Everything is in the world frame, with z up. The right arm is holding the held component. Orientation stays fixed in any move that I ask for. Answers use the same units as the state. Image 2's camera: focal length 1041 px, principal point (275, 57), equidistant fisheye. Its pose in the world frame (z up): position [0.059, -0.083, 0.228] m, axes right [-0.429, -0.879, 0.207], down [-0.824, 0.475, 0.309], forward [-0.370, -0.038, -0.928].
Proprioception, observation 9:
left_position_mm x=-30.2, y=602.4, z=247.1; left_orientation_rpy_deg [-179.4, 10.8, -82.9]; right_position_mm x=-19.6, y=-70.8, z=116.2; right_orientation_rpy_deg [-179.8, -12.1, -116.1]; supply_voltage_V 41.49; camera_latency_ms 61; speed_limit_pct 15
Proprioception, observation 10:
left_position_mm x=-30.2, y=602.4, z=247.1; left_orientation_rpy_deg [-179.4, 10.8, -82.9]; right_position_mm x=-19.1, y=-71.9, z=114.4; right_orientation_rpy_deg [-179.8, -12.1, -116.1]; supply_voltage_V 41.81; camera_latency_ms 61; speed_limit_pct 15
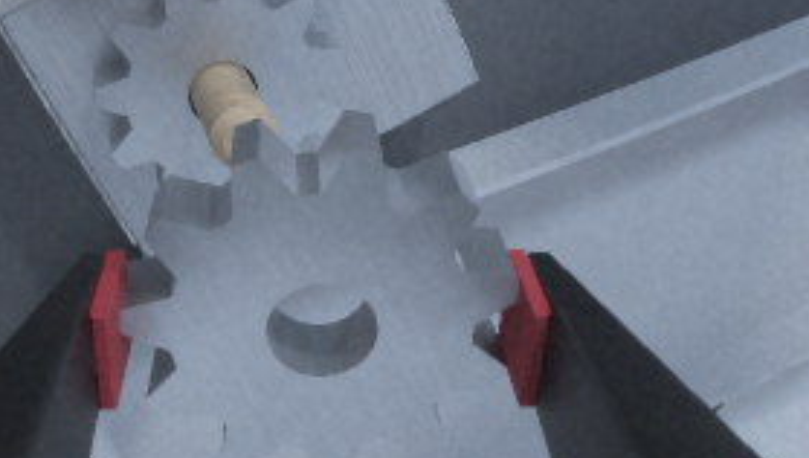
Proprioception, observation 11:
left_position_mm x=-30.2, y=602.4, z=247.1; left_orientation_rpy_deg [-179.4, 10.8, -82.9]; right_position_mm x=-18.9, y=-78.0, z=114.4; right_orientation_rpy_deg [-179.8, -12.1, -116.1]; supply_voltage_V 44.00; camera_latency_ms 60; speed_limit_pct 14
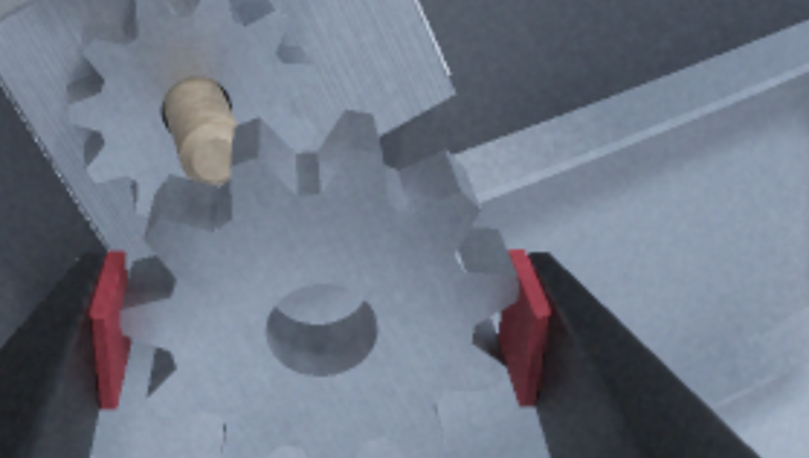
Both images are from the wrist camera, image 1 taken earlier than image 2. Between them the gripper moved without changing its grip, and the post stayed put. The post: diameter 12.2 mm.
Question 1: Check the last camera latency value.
60 ms
